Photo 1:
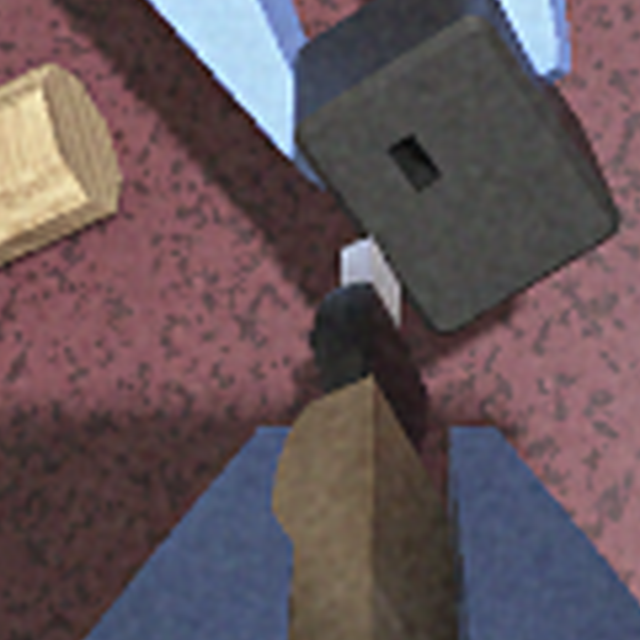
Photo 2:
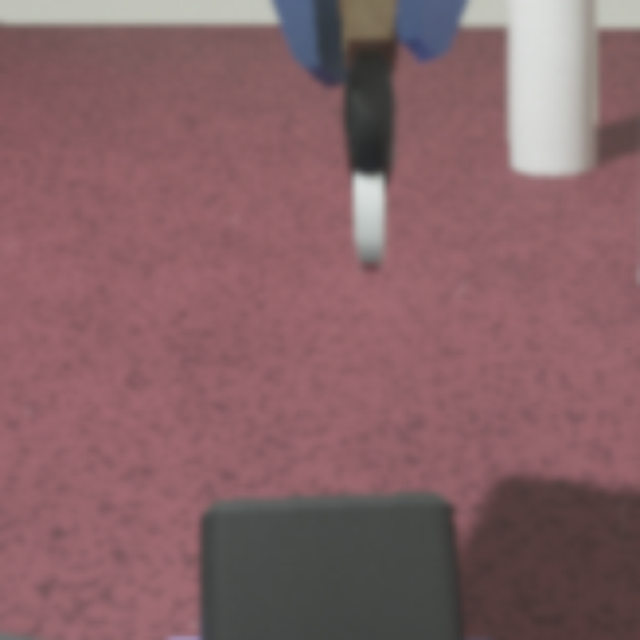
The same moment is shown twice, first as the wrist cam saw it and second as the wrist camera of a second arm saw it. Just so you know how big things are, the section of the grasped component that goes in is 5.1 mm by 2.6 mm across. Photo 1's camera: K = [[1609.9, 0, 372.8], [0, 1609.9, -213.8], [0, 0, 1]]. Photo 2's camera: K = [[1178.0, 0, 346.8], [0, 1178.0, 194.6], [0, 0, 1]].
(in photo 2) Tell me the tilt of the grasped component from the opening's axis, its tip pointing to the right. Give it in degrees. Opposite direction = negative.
-3
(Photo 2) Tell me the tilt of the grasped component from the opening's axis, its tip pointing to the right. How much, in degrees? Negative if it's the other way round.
-3
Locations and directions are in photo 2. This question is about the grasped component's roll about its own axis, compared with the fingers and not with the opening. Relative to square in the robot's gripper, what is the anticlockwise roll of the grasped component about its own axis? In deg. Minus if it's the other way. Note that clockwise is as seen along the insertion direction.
26
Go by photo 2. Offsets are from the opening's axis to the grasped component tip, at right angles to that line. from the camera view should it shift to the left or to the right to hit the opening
to the left
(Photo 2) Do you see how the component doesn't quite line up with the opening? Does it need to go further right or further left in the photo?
It needs to go further left.
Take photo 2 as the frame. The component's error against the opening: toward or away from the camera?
Toward
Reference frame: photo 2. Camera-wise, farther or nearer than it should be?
Nearer
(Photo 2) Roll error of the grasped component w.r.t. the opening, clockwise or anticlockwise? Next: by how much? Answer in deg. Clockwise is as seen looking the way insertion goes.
Clockwise, 7°
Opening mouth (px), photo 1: (415,164)
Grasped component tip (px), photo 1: (371,255)
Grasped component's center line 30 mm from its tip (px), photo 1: (369,511)
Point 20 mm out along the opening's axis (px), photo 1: (431,271)
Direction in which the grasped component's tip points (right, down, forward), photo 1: [0.00, -0.24, 0.97]
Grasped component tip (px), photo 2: (370,267)
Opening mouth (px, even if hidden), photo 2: (349,510)
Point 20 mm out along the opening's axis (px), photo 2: (338,304)
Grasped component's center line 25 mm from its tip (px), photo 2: (370,45)
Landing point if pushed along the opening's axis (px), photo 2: (384,499)
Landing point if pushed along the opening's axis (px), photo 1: (361,139)
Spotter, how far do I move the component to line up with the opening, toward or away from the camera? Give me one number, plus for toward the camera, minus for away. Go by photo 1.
-3.1 mm
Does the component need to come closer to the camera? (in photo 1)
No.
